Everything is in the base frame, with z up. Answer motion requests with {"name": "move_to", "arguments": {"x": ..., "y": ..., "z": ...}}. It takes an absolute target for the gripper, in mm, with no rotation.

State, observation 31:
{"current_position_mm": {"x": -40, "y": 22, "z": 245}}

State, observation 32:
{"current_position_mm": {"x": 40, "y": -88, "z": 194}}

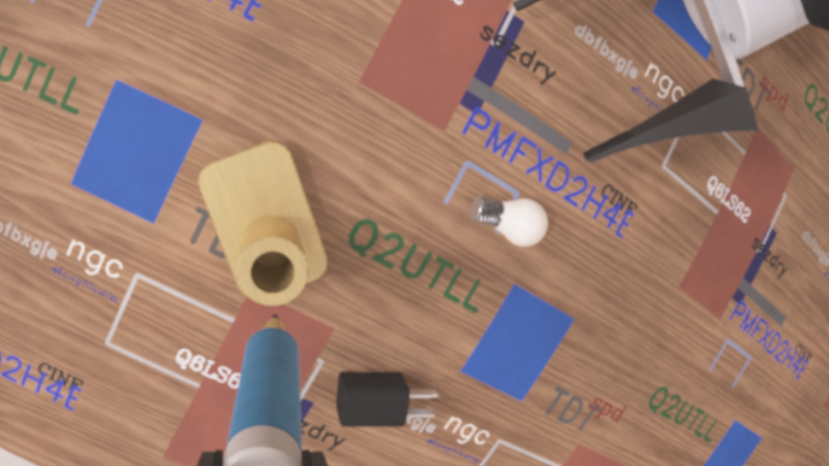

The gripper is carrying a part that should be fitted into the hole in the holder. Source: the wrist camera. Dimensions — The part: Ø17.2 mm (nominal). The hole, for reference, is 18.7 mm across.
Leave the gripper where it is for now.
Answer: {"name": "move_to", "arguments": {"x": 40, "y": -88, "z": 194}}
